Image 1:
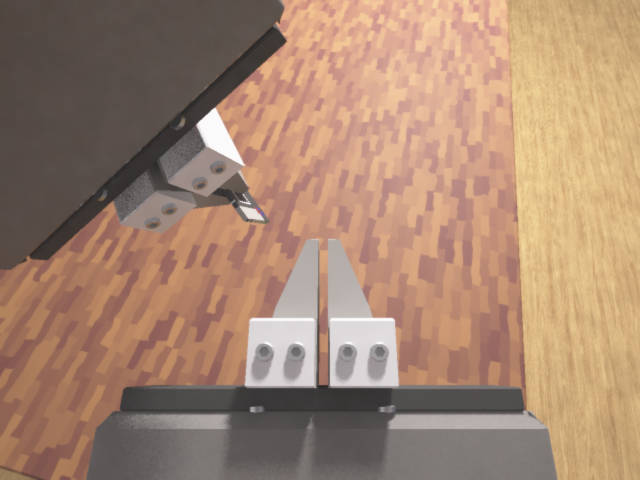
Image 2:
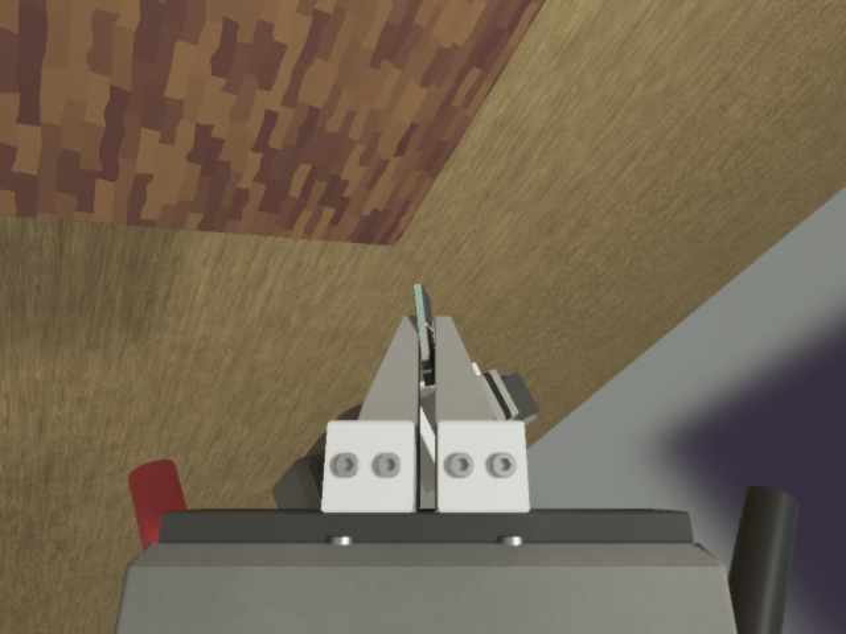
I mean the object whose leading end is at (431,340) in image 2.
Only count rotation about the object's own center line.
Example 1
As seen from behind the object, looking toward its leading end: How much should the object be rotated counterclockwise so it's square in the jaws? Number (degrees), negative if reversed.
-7

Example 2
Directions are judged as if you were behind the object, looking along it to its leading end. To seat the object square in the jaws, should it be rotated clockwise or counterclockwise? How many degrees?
clockwise, 7 deg

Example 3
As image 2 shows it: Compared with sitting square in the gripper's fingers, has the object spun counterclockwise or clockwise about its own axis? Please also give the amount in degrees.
counterclockwise, 7 deg
